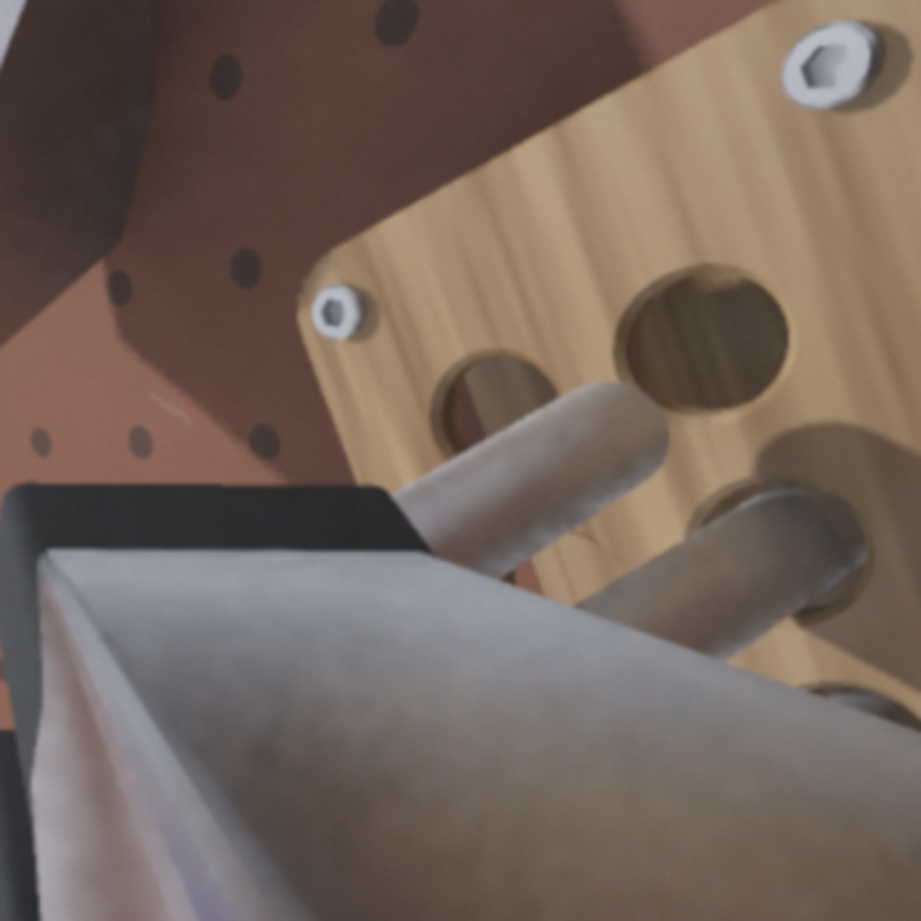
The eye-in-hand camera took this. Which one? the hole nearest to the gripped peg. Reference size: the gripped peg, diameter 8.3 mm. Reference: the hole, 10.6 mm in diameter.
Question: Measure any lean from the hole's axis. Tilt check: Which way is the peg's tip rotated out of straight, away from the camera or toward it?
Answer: The tip is rotated 3° toward the camera.

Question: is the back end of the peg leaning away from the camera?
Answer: yes

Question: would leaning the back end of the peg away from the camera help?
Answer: no

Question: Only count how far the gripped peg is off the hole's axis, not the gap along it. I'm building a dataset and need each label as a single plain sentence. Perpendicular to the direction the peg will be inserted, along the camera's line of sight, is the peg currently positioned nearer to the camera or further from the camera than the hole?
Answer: It is positioned further from the camera.

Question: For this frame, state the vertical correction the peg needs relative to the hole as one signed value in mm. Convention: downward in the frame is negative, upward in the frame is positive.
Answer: +3 mm

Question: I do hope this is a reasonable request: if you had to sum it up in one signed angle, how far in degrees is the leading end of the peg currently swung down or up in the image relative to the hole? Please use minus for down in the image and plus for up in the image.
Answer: +4°
